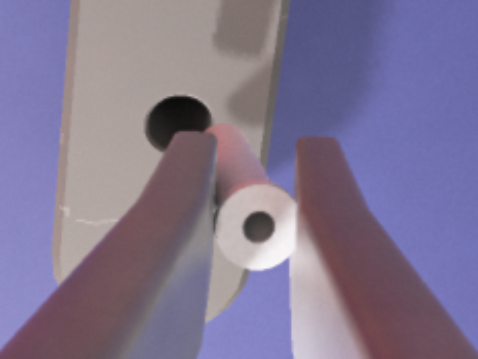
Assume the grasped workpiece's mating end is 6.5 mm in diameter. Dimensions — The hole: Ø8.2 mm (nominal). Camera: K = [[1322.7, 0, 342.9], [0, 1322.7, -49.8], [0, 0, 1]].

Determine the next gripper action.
Swing the grasped workpiece's rear end 5.0° left and 16.2° to the far side, pivoting on its leading end. Move the grasped workpiece 5.2 mm left and 0.7 mm to the near side. Then slide it straight in.
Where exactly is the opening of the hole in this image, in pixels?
(180, 125)
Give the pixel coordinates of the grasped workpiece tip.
(222, 148)
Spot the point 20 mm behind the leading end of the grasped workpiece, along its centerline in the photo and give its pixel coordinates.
(243, 193)
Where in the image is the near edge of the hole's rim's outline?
(178, 96)
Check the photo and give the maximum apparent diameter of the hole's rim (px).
65
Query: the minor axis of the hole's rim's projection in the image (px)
56
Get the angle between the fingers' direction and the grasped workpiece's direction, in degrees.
9.1
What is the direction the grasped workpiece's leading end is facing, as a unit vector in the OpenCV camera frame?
[-0.20, -0.10, 0.97]
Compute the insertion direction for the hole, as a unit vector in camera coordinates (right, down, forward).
[-0.12, -0.37, 0.92]
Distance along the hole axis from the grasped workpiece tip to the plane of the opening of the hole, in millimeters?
5.3 mm
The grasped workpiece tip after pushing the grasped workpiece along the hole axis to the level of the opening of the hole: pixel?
(221, 127)
